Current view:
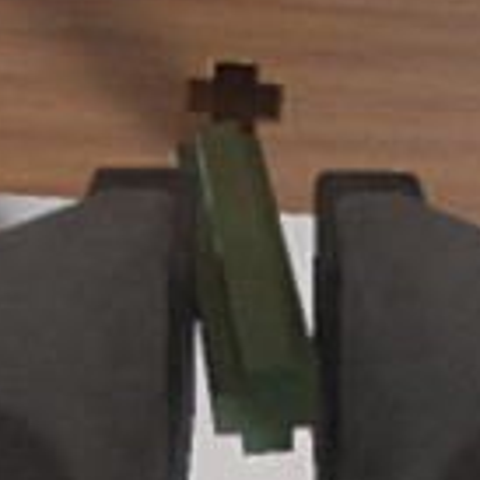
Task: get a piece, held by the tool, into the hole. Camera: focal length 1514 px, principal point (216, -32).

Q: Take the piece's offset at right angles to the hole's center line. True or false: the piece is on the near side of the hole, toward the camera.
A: False

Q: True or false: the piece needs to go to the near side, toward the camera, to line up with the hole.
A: True

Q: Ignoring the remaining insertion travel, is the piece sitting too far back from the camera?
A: Yes.

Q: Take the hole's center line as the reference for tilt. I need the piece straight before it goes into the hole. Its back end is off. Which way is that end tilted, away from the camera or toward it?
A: Toward the camera.

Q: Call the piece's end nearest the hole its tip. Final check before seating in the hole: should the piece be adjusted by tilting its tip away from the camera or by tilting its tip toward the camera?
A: It should be adjusted by tilting its tip 8° toward the camera.

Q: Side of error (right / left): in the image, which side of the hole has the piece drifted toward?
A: Left

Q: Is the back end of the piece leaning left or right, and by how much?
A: Right, 9°

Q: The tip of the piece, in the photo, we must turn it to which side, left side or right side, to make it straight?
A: right
